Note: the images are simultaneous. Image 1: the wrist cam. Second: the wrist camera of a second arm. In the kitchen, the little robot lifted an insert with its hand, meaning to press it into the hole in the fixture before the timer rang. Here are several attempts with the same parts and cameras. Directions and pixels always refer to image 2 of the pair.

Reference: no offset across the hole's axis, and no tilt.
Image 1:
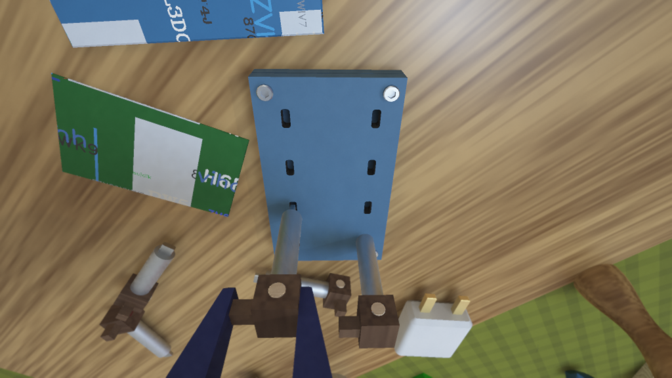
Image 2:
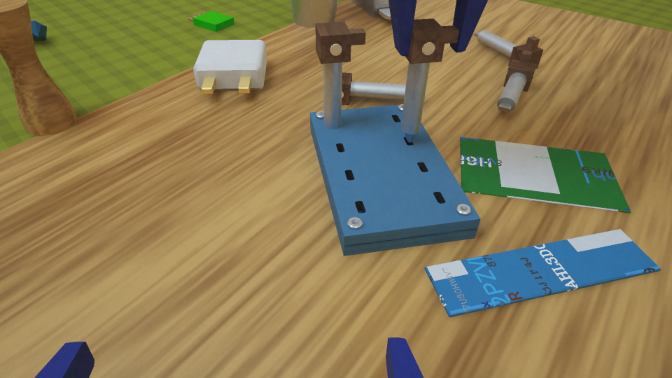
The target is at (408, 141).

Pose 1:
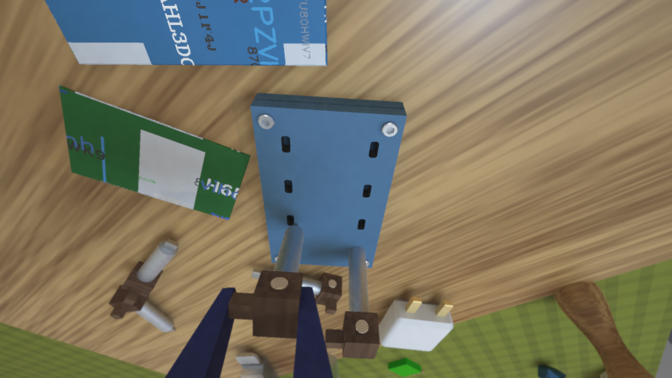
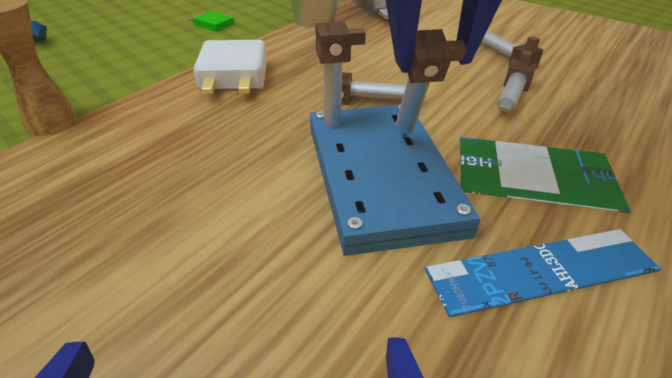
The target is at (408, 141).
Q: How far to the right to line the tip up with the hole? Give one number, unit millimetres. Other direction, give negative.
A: +3.3

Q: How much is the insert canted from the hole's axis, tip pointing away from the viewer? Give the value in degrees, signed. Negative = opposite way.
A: +18.9

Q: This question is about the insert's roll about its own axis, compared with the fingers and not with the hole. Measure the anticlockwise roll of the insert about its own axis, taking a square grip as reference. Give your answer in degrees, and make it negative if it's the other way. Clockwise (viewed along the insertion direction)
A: -4.7

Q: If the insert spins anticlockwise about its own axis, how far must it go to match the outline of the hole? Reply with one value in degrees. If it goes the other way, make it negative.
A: +1.7
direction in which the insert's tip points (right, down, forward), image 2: [-0.06, 0.49, 0.87]

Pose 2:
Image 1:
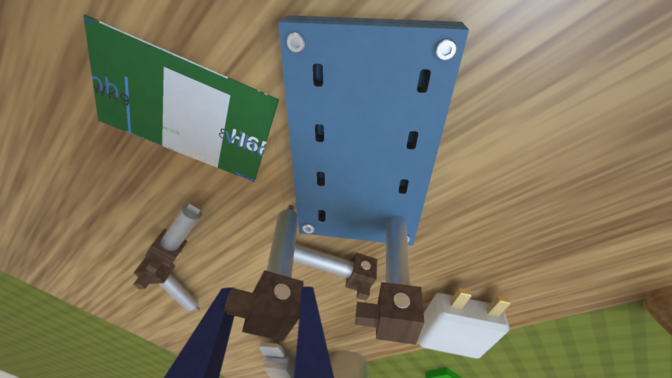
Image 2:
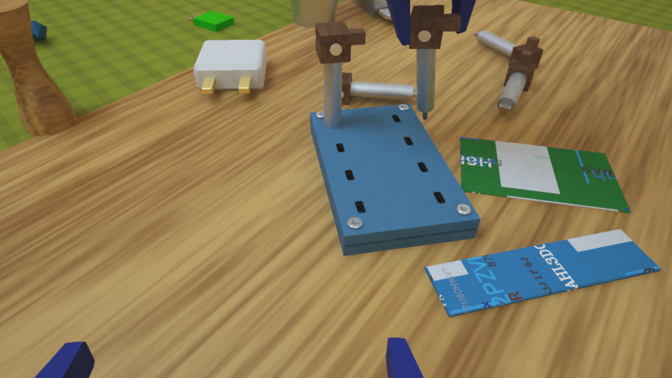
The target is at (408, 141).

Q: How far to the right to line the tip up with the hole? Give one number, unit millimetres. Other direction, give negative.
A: -6.8

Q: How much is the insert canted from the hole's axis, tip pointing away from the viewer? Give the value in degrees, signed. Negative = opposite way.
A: +7.6

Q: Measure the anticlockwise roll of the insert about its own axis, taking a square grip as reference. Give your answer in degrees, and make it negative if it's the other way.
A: -25.1

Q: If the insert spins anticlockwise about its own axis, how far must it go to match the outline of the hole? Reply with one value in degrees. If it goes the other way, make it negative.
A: +25.1
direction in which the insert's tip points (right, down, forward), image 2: [0.13, 0.68, 0.72]

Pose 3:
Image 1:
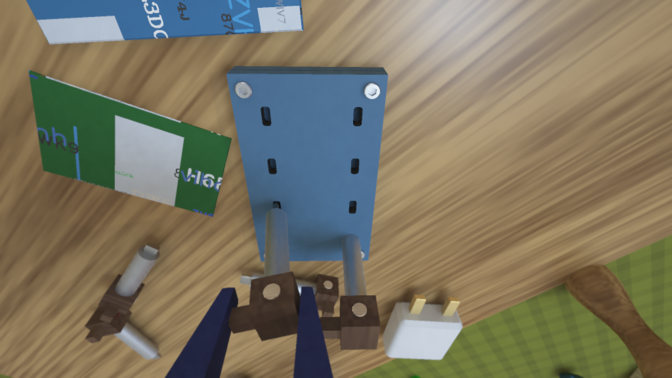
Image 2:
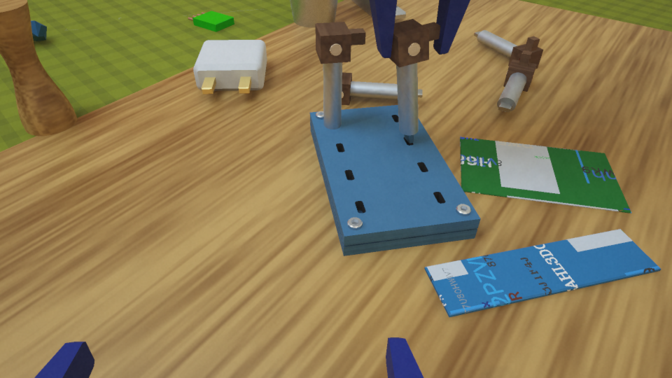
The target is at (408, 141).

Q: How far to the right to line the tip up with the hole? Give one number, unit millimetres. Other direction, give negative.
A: -0.2

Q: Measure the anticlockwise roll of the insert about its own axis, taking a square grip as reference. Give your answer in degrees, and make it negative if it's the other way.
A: +7.0

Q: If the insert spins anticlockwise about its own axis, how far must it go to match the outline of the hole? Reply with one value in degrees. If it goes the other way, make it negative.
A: -7.1
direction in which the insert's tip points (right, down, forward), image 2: [0.12, 0.76, 0.64]

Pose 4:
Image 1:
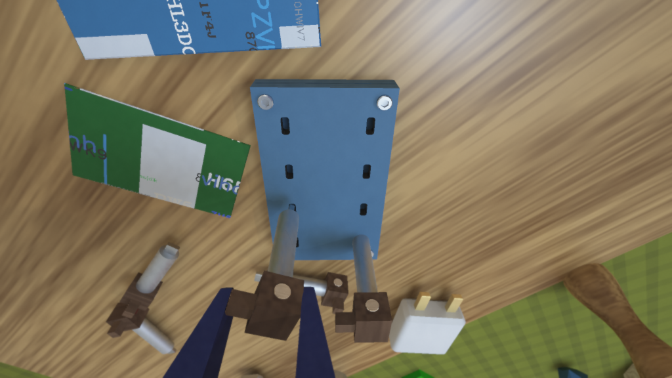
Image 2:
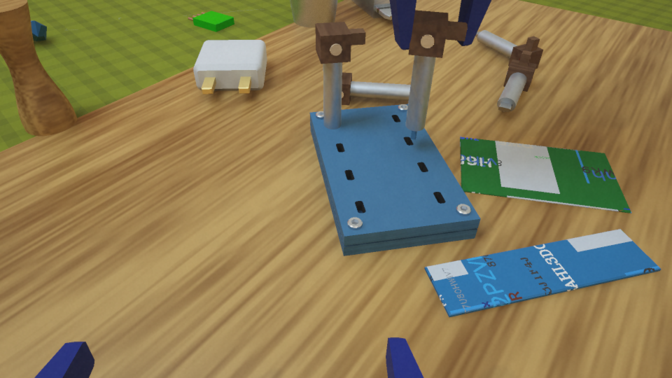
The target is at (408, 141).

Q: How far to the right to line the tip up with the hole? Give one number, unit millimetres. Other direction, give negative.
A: -2.2

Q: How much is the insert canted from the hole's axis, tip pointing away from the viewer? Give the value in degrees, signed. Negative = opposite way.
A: 0.0

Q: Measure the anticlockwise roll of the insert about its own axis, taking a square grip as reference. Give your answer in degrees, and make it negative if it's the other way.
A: -22.2

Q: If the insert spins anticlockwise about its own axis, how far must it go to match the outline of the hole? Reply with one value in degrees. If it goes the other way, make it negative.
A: +22.2
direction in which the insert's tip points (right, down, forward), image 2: [-0.01, 0.76, 0.65]

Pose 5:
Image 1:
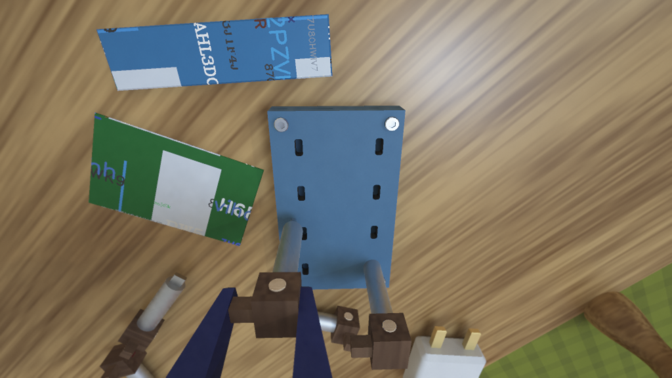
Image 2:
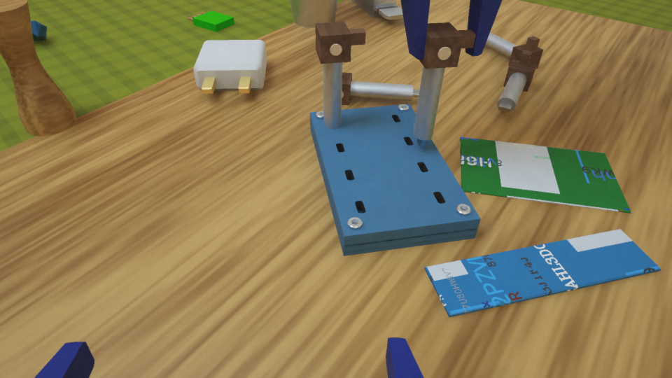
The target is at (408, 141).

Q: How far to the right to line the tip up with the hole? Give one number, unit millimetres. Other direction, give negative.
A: -6.5

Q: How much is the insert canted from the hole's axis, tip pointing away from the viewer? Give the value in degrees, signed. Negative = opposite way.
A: -0.1

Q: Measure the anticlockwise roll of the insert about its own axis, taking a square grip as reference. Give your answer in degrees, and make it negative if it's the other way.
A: 0.0

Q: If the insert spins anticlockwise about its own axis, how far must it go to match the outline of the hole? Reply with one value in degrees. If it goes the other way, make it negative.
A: +0.5
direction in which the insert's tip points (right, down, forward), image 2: [-0.02, 0.76, 0.65]
